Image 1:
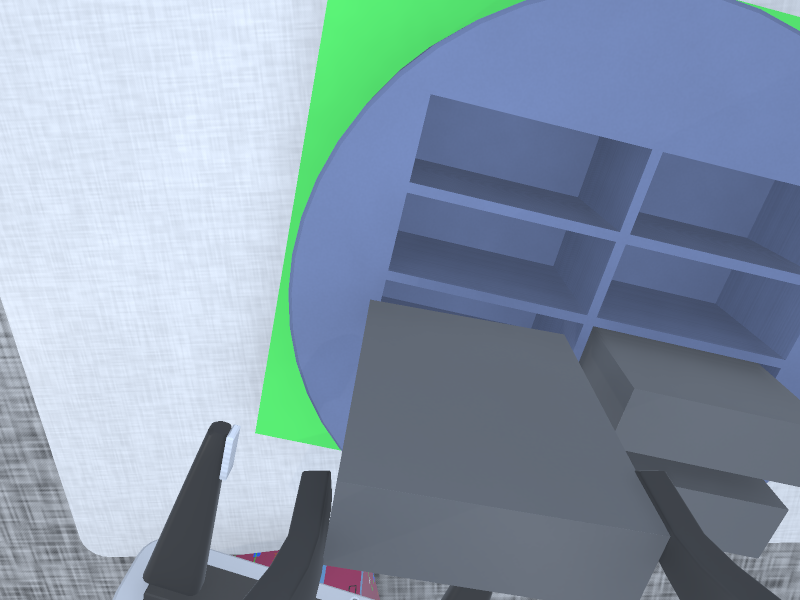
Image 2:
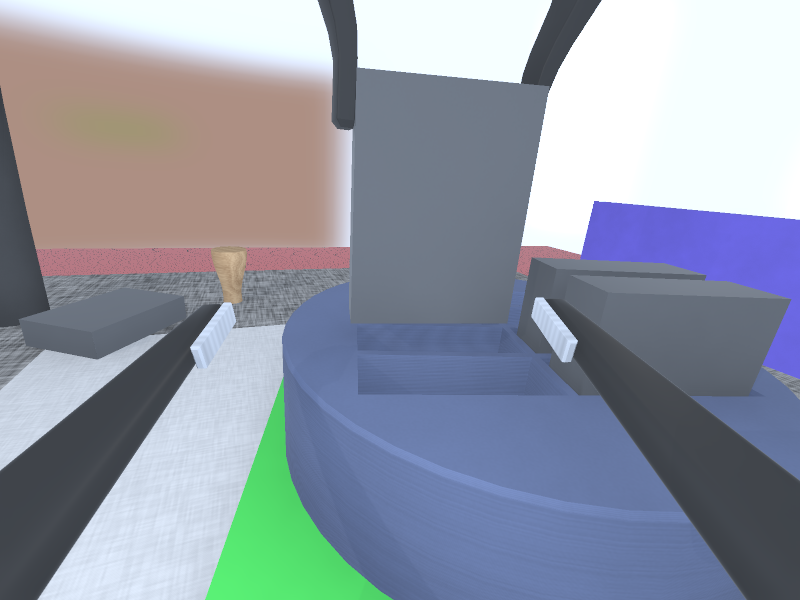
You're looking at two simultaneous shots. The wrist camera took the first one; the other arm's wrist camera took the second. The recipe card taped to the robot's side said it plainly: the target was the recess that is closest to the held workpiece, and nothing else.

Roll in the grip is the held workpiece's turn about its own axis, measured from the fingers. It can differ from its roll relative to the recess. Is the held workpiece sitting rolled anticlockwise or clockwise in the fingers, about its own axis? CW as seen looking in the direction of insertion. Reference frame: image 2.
Clockwise

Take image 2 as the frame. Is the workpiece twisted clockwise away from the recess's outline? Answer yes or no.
No

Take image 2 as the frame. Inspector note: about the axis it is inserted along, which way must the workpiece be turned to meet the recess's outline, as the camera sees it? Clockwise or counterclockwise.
clockwise

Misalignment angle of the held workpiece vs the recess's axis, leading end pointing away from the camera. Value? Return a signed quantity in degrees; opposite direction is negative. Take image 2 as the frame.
+1
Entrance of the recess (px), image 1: (475, 336)
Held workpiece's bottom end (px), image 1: (460, 345)
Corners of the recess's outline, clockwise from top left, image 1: (385, 279), (583, 324), (558, 389), (369, 348)
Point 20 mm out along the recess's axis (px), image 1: (482, 367)
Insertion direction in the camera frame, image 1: [0.02, -0.38, 0.93]
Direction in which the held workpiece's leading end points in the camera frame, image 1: [0.03, -0.39, 0.92]
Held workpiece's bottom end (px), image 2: (425, 313)
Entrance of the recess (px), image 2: (437, 337)
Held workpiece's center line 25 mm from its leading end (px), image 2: (431, 250)
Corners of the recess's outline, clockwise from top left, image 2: (356, 323), (502, 327), (527, 353), (357, 350)
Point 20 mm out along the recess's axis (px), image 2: (442, 290)
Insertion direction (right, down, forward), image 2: [-0.06, 0.94, 0.32]
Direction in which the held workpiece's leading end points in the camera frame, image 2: [-0.05, 0.94, 0.33]
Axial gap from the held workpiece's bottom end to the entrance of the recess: 9.9 mm
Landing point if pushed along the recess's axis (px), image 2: (422, 336)
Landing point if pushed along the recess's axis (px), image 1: (458, 331)

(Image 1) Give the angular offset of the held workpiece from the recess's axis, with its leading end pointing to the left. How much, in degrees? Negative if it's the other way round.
-1

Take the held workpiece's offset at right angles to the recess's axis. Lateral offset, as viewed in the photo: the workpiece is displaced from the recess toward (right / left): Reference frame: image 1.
Left
